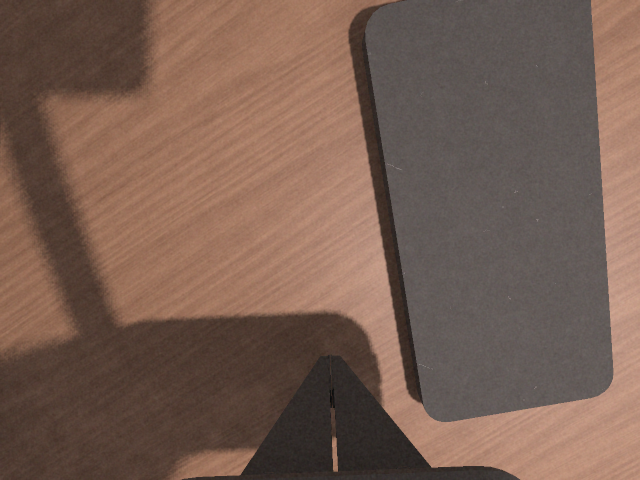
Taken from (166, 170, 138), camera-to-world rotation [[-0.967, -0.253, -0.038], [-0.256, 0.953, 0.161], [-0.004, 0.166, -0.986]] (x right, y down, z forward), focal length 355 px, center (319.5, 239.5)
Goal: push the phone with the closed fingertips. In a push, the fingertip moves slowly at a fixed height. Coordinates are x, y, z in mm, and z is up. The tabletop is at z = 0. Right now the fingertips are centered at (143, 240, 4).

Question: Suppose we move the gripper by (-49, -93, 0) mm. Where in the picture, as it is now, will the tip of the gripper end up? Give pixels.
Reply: (524, 168)

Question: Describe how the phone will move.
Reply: It slides along with almost no turn.
